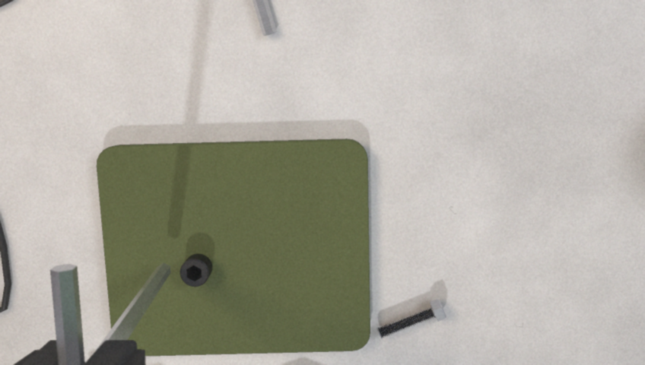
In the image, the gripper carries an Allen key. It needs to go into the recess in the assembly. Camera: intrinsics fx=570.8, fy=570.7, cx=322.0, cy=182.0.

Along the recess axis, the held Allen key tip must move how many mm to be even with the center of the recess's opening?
2 mm

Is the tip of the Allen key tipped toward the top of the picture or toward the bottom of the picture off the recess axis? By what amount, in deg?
Up, 1°

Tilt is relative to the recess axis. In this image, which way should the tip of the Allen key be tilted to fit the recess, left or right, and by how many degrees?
Right, 2 degrees

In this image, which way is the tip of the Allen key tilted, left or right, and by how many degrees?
Left, 2 degrees

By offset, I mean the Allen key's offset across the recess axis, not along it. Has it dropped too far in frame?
No

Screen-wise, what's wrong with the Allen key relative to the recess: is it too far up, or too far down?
It's too far up on the screen.

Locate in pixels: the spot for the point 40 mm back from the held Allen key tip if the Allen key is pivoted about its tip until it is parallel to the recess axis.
(116, 324)

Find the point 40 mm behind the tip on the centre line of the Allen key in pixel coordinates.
(123, 327)

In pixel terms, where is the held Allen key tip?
(164, 269)

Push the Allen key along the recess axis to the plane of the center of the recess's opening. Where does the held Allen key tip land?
(165, 267)

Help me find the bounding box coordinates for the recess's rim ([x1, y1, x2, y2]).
[186, 265, 201, 281]

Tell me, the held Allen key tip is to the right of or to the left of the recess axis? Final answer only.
Left

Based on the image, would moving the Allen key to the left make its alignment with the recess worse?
Yes

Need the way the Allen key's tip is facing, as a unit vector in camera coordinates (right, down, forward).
[-0.04, -0.18, 0.98]

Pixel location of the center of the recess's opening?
(194, 273)
